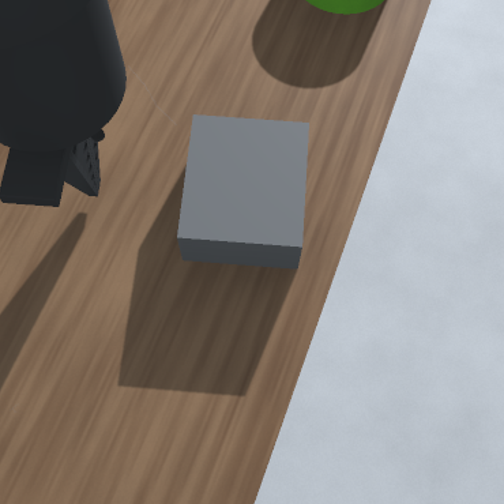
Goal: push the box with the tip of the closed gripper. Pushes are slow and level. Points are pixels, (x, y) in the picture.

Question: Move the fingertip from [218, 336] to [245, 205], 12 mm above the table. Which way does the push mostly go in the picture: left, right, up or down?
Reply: up

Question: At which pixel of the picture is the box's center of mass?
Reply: [245, 191]

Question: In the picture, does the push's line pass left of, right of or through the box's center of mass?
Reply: Through it

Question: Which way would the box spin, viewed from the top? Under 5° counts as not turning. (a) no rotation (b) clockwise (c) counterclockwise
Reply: a
